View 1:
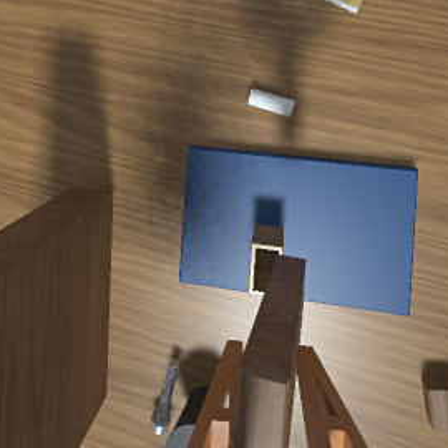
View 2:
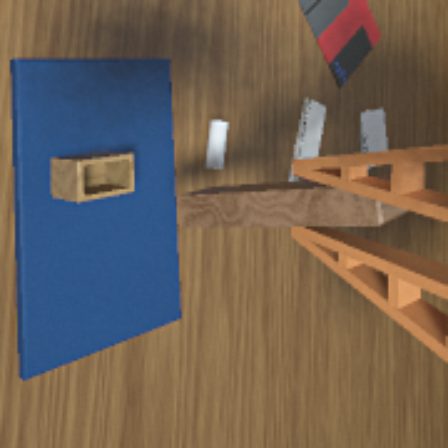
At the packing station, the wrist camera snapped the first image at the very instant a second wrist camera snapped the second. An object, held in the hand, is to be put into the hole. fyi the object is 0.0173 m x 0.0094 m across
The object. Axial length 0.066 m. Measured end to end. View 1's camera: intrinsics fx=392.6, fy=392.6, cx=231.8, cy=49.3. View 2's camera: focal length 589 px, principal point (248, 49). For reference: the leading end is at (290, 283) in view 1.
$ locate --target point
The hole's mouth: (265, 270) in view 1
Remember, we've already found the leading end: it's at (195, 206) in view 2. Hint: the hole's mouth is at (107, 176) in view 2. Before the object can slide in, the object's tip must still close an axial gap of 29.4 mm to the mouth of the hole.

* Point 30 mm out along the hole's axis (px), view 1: (261, 318)
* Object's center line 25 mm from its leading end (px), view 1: (282, 318)
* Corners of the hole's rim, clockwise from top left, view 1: (255, 247), (278, 250), (276, 294), (252, 290)
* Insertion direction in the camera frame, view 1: [0.13, 0.02, 0.99]
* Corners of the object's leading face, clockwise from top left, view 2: (176, 198), (210, 189), (213, 214), (179, 224)
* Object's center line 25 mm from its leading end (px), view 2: (260, 204)
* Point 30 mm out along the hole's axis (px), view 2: (161, 184)
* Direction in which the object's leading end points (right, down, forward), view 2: [-0.79, 0.18, 0.58]
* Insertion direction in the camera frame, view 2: [-0.70, 0.08, 0.71]
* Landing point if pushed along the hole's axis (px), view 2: (140, 197)
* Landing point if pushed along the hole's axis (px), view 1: (289, 242)
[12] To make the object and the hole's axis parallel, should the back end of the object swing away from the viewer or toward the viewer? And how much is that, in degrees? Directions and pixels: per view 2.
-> 7° toward
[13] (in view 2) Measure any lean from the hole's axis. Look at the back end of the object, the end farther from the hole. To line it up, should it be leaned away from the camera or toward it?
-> Toward it
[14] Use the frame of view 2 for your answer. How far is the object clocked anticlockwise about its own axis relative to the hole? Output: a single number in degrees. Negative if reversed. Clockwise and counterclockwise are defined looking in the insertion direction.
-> 0
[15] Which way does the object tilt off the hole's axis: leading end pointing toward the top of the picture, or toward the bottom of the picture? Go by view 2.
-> Down
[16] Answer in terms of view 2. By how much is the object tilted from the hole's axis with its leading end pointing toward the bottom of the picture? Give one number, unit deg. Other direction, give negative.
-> 8
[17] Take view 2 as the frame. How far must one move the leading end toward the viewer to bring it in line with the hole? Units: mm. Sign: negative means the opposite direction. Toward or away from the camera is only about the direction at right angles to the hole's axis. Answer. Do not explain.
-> 15
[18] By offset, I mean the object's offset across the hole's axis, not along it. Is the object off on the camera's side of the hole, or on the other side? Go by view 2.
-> the other side
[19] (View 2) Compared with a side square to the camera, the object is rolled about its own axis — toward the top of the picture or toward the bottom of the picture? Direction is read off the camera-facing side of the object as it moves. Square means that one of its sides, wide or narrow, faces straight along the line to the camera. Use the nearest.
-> Down
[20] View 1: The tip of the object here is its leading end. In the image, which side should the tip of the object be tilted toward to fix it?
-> Left
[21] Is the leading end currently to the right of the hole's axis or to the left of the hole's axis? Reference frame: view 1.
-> Right
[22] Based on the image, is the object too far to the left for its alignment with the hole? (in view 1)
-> No
